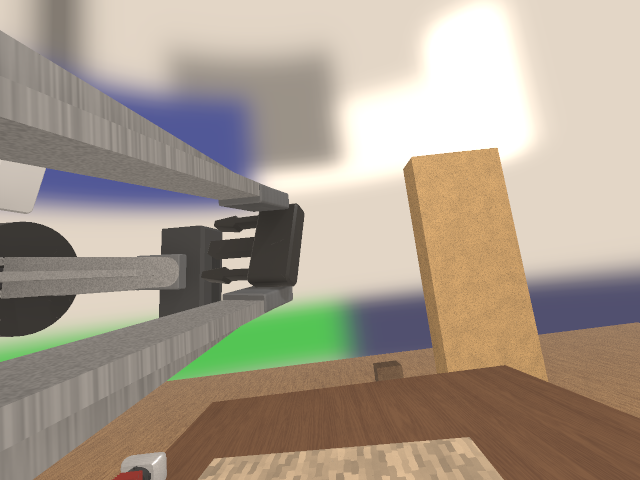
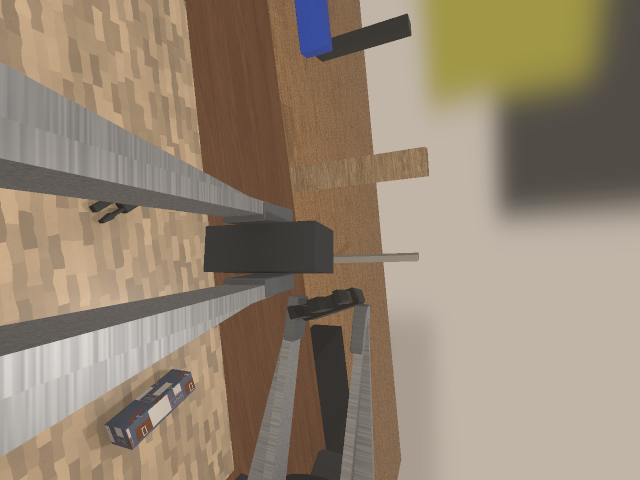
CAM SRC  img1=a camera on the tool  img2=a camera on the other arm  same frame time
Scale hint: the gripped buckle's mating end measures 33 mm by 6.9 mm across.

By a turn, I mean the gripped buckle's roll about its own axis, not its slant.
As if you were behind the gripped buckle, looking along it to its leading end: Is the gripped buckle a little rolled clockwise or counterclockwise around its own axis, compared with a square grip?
Clockwise

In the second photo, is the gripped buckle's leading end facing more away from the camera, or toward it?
Toward
